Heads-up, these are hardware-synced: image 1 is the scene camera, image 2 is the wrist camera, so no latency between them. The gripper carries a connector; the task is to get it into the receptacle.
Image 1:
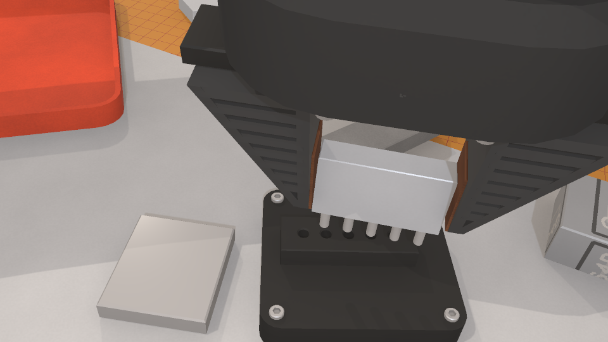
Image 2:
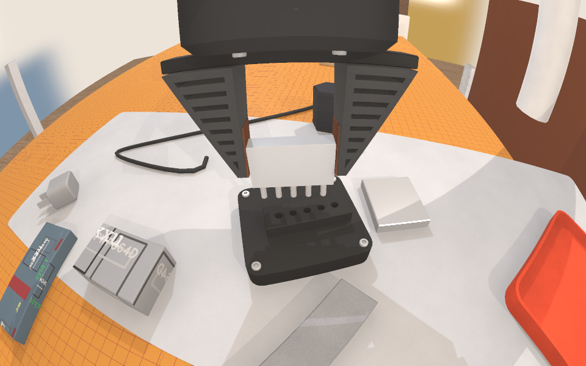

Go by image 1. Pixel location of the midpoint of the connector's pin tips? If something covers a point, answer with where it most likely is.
[370, 233]

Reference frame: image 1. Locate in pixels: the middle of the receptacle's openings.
[348, 233]

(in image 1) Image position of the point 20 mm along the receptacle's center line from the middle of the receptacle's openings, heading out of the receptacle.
[356, 193]

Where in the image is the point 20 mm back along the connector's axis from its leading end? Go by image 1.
[380, 192]

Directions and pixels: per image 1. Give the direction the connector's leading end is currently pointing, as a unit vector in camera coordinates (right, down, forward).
[-0.08, 0.71, 0.70]

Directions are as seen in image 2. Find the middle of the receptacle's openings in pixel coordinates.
[307, 209]

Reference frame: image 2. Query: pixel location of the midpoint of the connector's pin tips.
[293, 195]

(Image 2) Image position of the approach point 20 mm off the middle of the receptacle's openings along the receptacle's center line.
[307, 182]

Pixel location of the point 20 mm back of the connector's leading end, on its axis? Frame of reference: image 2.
[292, 165]

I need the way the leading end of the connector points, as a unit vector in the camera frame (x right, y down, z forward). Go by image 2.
[0.04, 0.77, 0.64]

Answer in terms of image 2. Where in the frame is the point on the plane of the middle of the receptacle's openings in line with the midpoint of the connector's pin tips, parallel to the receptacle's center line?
[294, 204]

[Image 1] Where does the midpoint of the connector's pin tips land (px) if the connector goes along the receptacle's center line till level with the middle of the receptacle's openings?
[367, 246]

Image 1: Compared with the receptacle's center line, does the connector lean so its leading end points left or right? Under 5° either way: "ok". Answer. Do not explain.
ok

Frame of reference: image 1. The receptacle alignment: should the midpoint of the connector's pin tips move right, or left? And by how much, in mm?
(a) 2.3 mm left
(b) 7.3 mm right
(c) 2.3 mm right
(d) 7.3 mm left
d

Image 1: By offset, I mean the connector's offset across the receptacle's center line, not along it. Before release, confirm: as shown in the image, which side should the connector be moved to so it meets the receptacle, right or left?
Left

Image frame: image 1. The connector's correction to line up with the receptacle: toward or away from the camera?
Away

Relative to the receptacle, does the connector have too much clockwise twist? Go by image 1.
Yes.

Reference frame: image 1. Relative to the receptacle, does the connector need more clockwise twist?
No.

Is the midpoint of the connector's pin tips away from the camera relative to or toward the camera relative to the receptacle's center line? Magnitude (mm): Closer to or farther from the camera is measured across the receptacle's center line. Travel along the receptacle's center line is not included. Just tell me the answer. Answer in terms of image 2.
Away, 4.2 mm

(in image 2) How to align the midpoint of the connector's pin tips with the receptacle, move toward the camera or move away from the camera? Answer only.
Toward
